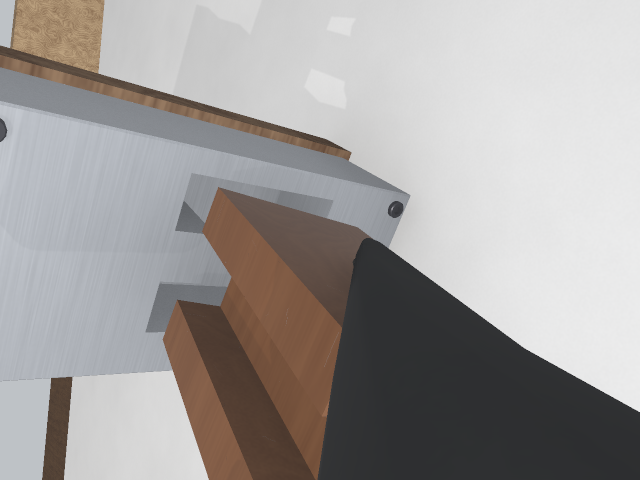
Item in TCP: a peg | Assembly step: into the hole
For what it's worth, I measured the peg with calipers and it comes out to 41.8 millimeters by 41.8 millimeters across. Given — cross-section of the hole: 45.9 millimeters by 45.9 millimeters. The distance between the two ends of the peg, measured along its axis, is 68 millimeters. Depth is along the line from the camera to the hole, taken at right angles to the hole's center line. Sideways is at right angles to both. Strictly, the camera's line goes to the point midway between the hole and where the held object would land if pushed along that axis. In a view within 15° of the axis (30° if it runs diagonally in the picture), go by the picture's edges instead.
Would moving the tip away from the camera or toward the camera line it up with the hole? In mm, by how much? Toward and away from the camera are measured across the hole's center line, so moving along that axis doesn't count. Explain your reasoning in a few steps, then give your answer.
Tip at (263, 278), hole at (244, 262)
Gap along the axis ≈ 11.6 mm
Pushed straight in, it lands at (244, 258)
Its miss has a component of 3.0 px toward the camera
Scale that way ≈ 2.75 px/mm
Offset = 3.0 / 2.75 = 1.1 mm
So: away, 1.1 mm

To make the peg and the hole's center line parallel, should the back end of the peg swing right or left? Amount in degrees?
right, 4°

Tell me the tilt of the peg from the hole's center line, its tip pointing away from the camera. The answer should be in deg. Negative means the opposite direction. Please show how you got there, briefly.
Tip at (263, 278)
30 mm back along its center line: (309, 340)
If it were straight, that would be at (324, 343)
The difference has a component of 11.0 px toward the camera
At about 2.89 px/mm, that's 11.0 / 2.89 = 3.8 mm
Its back end leans asin(3.8 / 30) = 7° that way, so its tip points away from the camera
So: 7

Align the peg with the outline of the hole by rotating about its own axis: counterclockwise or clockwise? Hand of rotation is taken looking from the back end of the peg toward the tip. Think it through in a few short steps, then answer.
Across its tip, its midline runs from (237, 341) to (290, 211)
Matched to the hole, that would run from (241, 342) to (286, 210)
So it's rolled about 4° clockwise
So: counterclockwise

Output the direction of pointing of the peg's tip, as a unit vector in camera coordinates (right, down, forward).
[-0.43, -0.39, 0.82]

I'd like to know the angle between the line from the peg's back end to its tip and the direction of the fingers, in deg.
28°

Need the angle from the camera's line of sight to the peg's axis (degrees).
34°

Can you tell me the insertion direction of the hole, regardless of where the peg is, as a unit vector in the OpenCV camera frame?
[-0.53, -0.43, 0.73]
